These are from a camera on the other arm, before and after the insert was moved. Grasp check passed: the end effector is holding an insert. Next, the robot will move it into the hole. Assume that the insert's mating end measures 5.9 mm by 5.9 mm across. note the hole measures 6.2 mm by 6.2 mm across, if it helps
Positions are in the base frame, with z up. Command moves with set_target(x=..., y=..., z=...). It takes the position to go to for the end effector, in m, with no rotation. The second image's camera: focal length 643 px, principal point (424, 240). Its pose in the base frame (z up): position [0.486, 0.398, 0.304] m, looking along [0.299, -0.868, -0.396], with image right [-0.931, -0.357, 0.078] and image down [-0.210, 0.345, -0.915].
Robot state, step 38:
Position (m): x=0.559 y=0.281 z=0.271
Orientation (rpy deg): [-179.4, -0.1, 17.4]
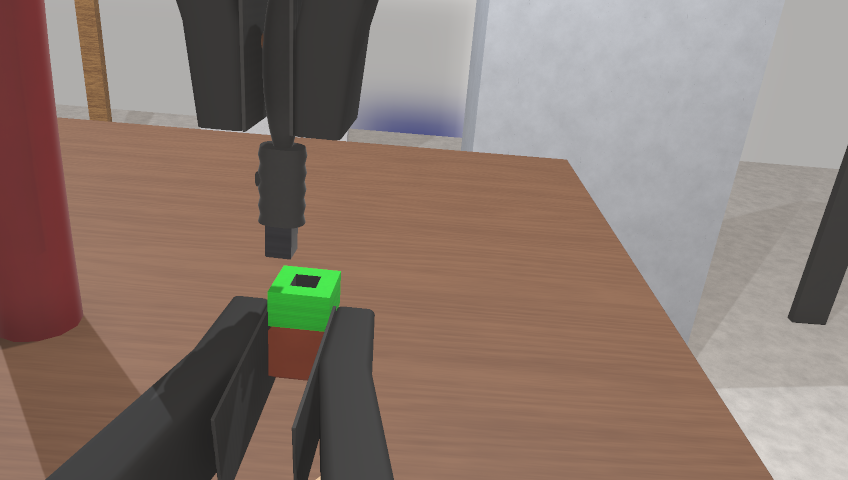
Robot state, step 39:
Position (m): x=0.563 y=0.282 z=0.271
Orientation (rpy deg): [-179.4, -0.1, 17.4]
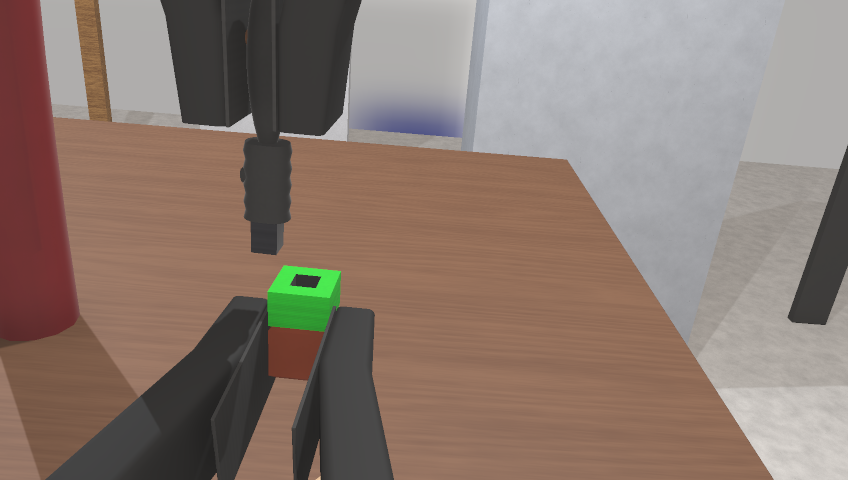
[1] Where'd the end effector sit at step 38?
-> x=0.559 y=0.281 z=0.271
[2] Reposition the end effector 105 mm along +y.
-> set_target(x=0.563, y=0.387, z=0.271)
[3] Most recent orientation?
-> [-179.4, -0.1, 17.4]
